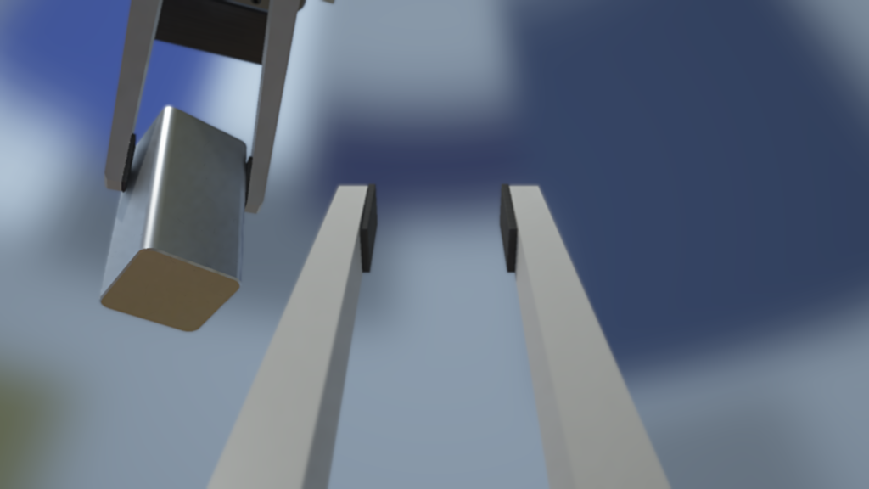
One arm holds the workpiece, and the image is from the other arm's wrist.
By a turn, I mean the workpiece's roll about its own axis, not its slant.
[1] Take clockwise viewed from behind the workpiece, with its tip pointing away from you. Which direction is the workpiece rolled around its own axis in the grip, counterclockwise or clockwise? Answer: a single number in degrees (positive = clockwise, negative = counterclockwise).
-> -21.0
